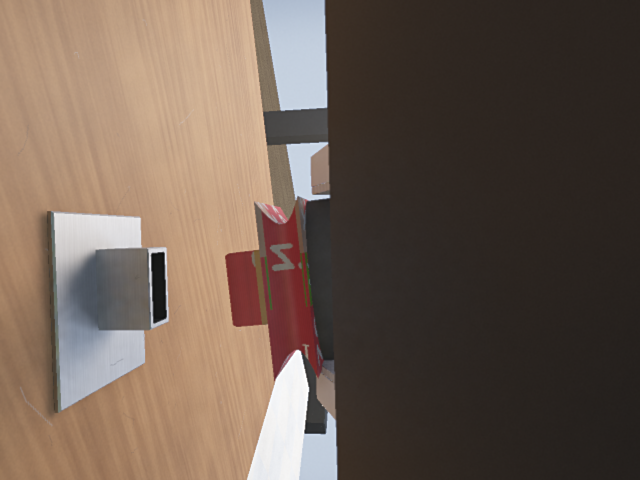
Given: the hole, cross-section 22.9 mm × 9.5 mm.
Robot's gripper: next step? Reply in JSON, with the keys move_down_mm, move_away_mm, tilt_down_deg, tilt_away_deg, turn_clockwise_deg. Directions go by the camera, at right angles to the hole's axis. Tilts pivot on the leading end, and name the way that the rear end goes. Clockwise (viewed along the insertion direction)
{"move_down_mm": -0.9, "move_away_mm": 6.5, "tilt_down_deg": 5, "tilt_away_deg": 2, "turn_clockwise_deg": 0}
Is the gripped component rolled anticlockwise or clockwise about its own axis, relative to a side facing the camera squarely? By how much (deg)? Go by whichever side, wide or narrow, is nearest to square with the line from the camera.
anticlockwise, 6°
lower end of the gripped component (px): (233, 288)
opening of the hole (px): (159, 286)
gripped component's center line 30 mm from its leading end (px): (329, 279)
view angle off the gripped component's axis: 70°
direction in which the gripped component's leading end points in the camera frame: [-0.98, 0.11, 0.14]
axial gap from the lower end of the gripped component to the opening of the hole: 27.6 mm
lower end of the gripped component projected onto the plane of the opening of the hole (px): (148, 289)
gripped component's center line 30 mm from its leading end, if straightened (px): (330, 287)
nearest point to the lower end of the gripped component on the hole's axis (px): (240, 285)
